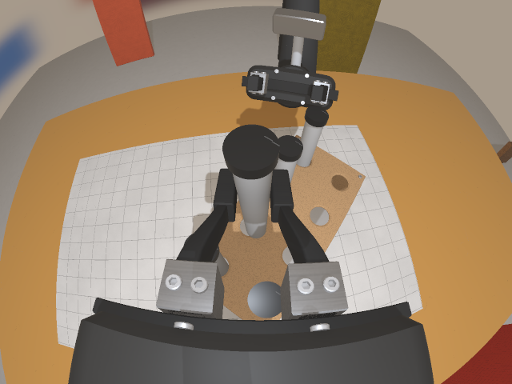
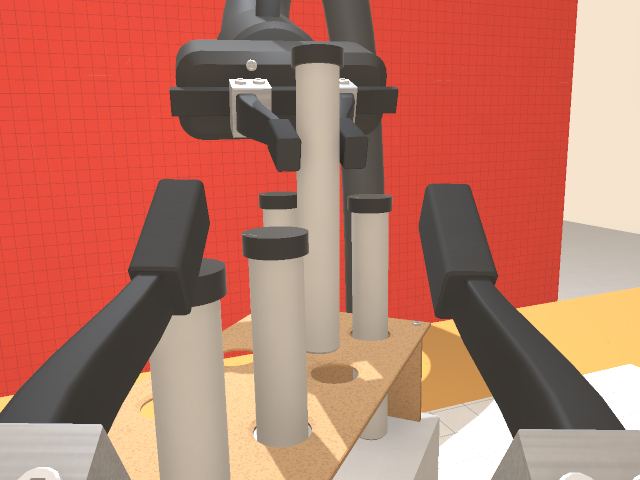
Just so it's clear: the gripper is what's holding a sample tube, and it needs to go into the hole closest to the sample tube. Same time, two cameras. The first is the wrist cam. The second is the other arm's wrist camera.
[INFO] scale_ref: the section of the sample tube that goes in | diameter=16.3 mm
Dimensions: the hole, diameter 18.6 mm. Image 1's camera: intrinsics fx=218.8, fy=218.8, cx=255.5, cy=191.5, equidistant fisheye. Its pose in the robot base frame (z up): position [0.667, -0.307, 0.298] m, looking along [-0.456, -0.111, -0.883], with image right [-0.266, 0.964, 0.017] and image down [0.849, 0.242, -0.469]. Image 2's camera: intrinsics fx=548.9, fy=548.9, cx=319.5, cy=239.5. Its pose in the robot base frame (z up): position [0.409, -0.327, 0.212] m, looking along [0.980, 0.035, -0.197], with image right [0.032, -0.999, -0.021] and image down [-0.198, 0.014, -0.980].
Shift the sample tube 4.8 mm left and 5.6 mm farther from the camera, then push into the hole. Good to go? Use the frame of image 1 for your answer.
No. Swing the sample tube's top 4° farther from the camera, pivoting on its leading end. Then make that move, and slide it straight in.
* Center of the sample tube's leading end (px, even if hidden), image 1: (256, 229)
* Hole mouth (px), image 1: (250, 225)
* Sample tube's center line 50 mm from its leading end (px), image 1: (254, 208)
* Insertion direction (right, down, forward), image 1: [-0.02, 0.47, 0.88]
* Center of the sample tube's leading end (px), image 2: (319, 348)
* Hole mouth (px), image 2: (334, 371)
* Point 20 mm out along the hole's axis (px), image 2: (333, 322)
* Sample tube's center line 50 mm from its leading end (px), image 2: (318, 221)
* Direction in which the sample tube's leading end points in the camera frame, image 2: [0.00, 0.99, 0.12]
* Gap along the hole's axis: 7.7 mm
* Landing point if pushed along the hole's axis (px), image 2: (319, 366)
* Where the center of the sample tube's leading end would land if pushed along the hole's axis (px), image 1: (256, 231)
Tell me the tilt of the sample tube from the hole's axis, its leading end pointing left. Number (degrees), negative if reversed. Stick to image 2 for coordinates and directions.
1
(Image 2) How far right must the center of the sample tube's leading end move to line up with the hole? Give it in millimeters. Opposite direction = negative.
5.9
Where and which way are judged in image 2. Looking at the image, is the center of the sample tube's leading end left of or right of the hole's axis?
Left
